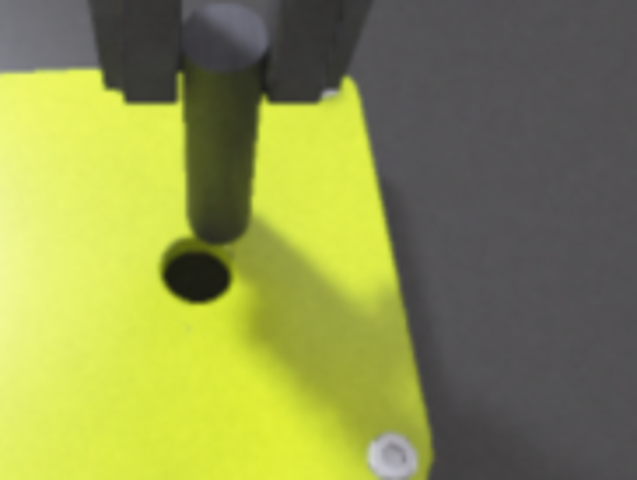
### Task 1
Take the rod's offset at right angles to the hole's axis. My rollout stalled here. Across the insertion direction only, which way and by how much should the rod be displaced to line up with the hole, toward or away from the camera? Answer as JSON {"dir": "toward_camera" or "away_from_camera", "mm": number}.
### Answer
{"dir": "toward_camera", "mm": 8.0}
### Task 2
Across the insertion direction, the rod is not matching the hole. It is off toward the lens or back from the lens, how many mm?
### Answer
Back from the lens, 8.0 mm.
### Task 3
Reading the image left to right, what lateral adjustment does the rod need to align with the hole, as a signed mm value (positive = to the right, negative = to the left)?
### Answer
-2.1 mm
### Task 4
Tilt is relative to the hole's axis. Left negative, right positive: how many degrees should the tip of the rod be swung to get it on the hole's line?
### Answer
-2°
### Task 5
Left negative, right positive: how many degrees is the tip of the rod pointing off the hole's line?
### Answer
2°
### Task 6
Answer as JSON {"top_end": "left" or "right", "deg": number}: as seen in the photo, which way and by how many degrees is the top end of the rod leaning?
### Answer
{"top_end": "left", "deg": 2}
